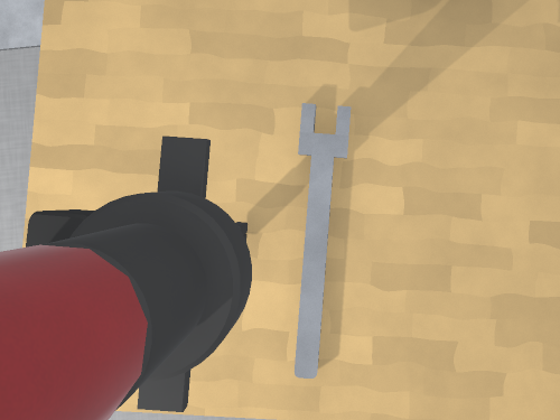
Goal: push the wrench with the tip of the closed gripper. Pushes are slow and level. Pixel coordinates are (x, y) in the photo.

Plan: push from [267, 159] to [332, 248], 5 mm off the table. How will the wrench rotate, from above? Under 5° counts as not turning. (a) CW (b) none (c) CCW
b

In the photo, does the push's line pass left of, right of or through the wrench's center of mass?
Through it

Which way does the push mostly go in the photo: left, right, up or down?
down
